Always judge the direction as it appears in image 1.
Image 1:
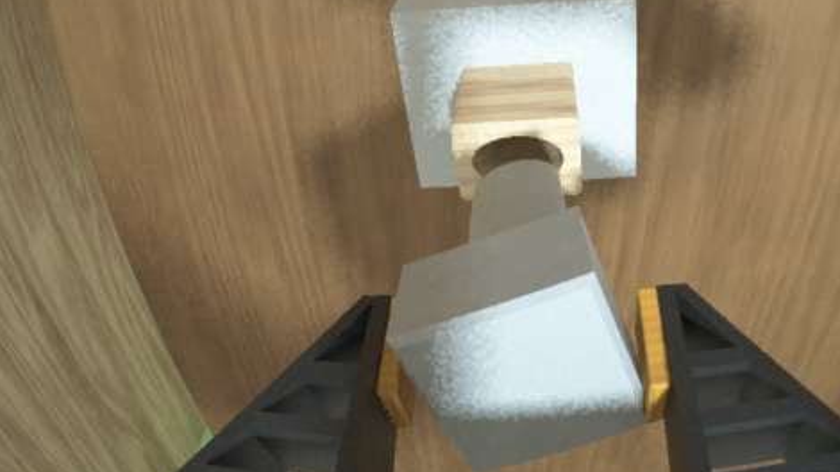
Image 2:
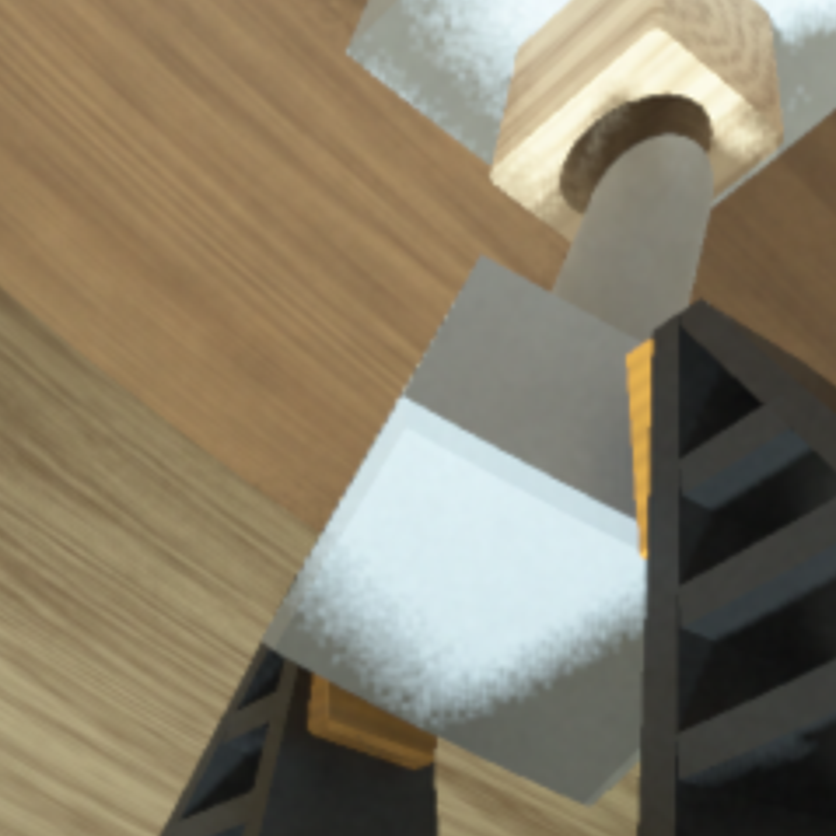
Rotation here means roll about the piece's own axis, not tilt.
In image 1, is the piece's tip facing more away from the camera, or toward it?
Away
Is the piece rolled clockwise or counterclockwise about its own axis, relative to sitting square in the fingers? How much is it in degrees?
Counterclockwise, 17 degrees
